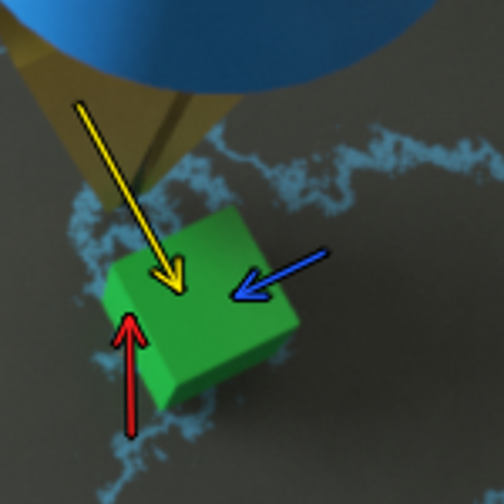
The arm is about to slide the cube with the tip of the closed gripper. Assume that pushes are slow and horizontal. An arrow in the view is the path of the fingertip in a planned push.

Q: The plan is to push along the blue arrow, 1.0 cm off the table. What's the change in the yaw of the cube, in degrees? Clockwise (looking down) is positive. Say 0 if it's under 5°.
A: 0
